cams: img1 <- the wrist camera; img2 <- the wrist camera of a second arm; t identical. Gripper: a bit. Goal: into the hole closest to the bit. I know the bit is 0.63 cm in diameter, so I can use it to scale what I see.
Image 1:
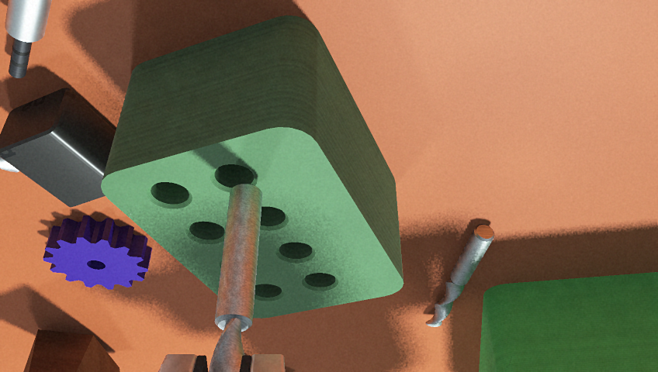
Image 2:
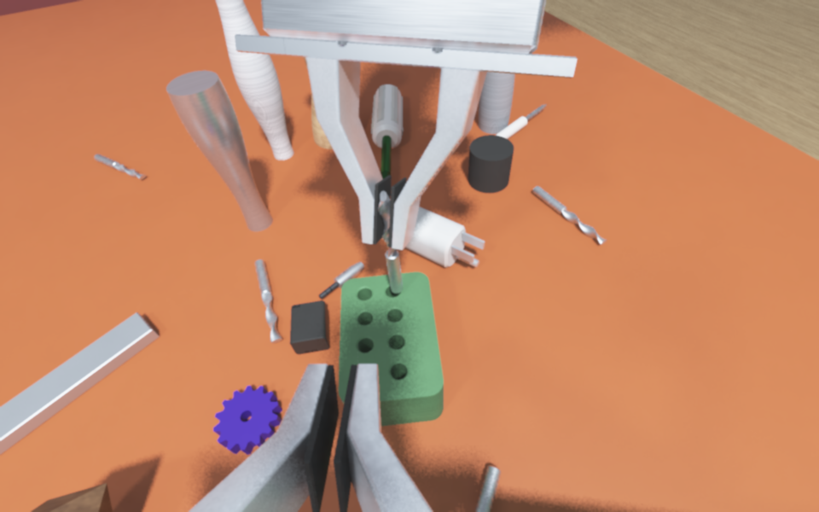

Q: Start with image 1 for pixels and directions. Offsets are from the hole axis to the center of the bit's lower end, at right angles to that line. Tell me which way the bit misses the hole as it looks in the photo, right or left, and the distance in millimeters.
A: Right, 2.7 millimeters
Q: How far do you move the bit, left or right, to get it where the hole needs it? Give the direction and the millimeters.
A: 2.7 mm left
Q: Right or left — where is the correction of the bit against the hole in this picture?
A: Left
